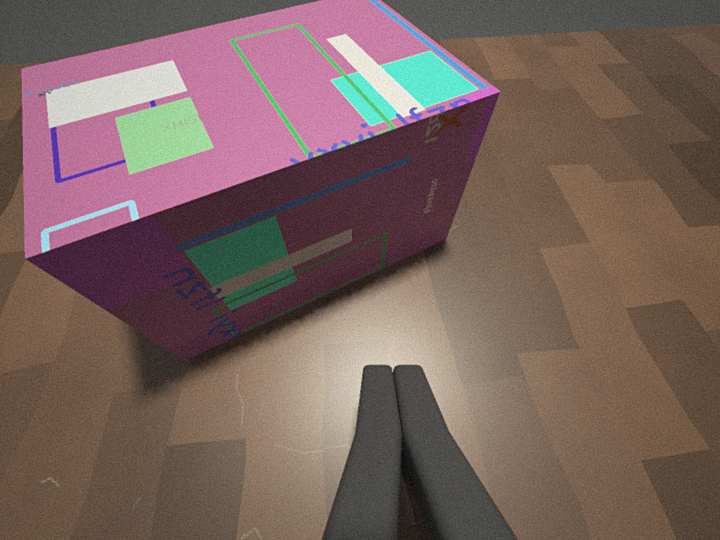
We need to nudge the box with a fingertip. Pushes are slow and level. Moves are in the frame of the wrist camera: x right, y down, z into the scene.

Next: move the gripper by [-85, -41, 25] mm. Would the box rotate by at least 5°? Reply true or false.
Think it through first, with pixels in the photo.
The push goes from [392, 386] to [168, 259].
In the photo, it goes mostly left.
The center of mass is at [277, 171]. Projected to the push's height, it's at [283, 193].
The push's line passes below the center of mass.
Pushing left, below the center of mass, turns it clockwise.
Answer: true
